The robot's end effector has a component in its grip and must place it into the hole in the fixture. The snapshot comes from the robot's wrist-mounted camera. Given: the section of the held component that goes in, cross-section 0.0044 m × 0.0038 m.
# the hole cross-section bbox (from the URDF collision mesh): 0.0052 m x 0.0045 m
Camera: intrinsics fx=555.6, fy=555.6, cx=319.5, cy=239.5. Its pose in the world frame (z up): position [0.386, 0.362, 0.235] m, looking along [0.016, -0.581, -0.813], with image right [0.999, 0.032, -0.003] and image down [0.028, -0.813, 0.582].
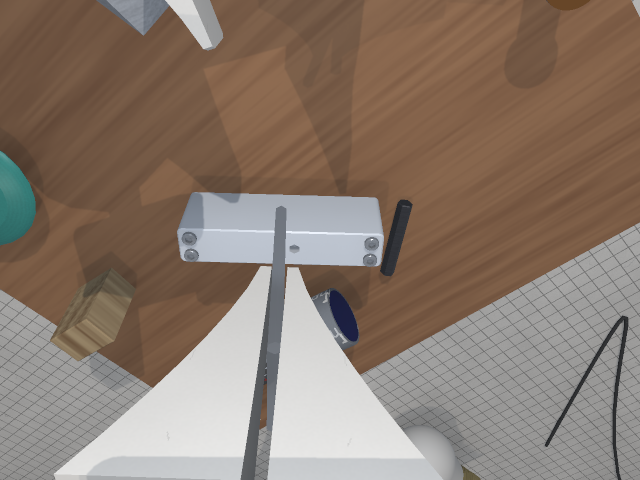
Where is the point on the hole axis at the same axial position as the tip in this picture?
(290, 301)

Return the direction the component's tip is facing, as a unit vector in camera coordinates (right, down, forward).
[-0.04, -0.52, 0.85]

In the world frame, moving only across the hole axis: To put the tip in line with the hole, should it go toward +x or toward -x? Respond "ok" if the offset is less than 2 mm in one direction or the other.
+x

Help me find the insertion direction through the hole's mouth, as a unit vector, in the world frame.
[0.00, 0.00, -1.00]

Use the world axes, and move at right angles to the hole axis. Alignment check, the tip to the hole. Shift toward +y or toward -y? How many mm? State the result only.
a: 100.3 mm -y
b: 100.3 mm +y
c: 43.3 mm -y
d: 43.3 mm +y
c

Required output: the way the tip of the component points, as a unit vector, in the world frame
[-0.04, -0.07, -1.00]

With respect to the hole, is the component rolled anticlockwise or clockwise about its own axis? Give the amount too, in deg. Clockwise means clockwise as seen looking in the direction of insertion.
Hard to tell from this view: somewhere between 15.0 deg clockwise and 15.0 deg anticlockwise. I'd look again from closer, or from another side.

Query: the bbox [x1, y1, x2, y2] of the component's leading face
[275, 205, 286, 215]

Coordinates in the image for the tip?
(281, 210)

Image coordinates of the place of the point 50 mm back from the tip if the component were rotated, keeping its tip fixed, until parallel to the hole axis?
(270, 305)

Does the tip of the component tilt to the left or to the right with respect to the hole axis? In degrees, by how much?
left, 2.0 deg

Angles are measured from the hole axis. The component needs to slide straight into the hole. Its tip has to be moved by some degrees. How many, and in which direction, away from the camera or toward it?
4.2 degrees, toward the camera.

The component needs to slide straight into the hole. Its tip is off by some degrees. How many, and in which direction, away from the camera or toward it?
4.2 degrees, away from the camera.

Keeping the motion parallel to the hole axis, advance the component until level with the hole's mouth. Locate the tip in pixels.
(286, 163)

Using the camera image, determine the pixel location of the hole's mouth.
(294, 249)

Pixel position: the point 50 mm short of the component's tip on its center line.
(277, 295)

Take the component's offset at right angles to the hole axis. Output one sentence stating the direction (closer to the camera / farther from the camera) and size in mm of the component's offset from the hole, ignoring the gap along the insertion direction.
The component is 43.0 mm closer to the camera.

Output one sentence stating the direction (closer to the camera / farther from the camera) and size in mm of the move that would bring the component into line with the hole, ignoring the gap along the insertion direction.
Move it 43.0 mm farther from the camera.

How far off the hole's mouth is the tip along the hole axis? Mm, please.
35.6 mm
